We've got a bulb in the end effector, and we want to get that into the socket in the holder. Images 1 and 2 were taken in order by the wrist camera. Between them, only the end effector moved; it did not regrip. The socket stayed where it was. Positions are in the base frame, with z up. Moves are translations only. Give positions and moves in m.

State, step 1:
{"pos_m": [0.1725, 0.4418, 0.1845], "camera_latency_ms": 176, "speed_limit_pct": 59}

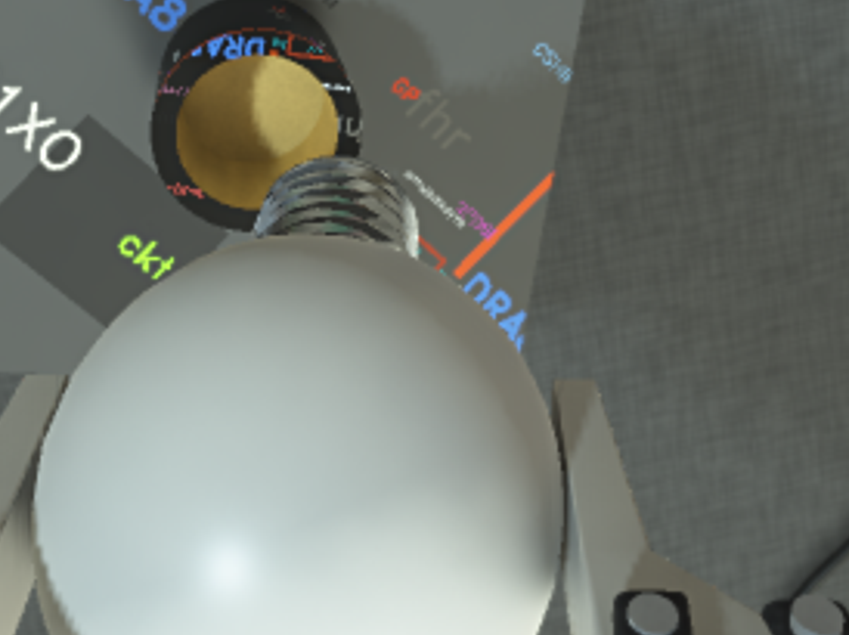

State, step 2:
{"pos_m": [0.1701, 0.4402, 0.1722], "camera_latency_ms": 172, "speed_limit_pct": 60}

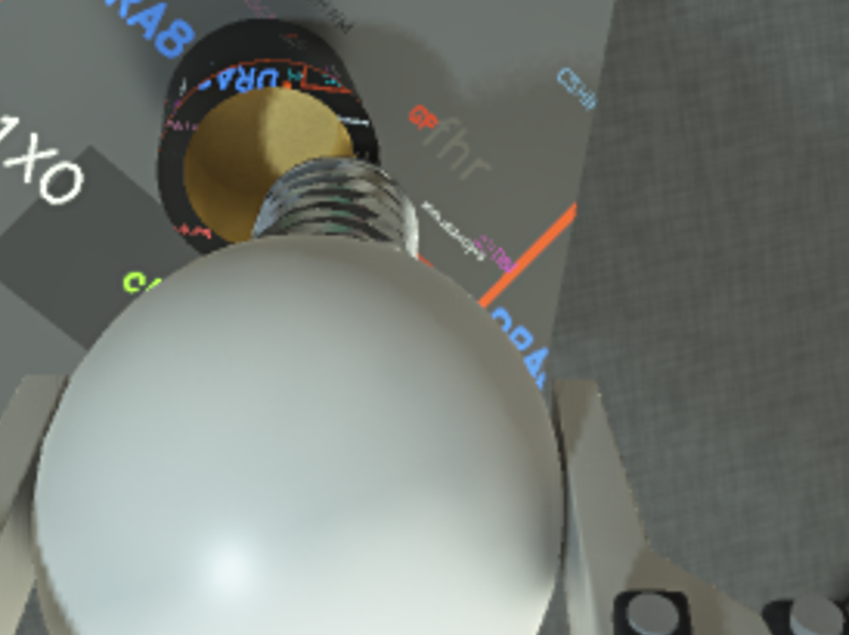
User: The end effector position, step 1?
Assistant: [0.1725, 0.4418, 0.1845]
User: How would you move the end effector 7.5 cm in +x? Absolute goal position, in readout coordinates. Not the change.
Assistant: [0.2451, 0.4402, 0.1722]
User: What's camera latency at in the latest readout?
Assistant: 172 ms
